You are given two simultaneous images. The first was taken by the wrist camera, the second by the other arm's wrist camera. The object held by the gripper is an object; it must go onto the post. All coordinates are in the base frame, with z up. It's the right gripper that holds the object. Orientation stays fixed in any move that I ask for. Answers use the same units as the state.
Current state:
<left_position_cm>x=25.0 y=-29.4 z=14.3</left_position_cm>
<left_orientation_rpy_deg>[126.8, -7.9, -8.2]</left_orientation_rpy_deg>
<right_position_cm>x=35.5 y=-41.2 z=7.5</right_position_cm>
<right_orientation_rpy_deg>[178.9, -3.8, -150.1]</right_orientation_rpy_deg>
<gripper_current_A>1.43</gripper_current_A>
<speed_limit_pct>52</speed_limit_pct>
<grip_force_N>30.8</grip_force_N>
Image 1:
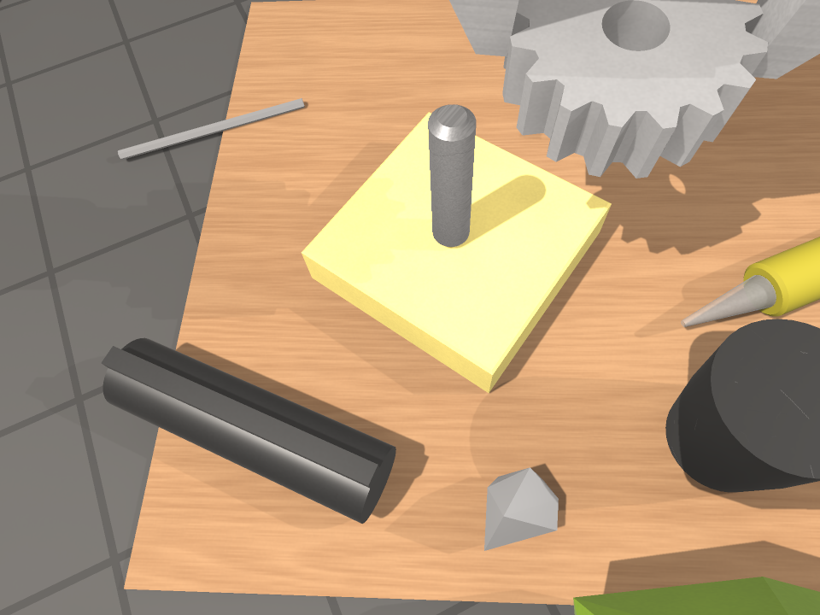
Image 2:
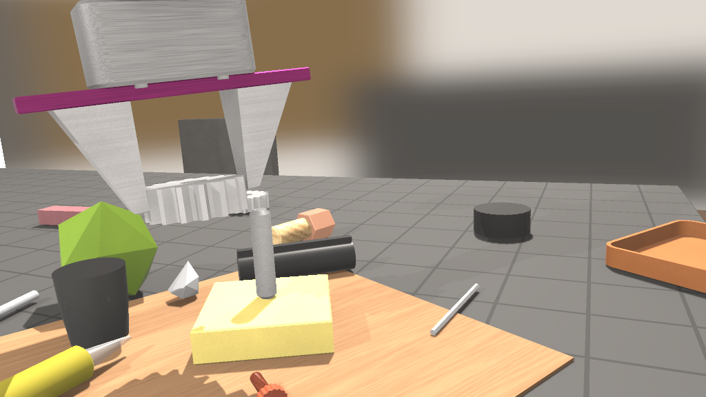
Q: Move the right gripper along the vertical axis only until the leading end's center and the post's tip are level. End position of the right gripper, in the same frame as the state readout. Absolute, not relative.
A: x=35.5 y=-41.2 z=7.1
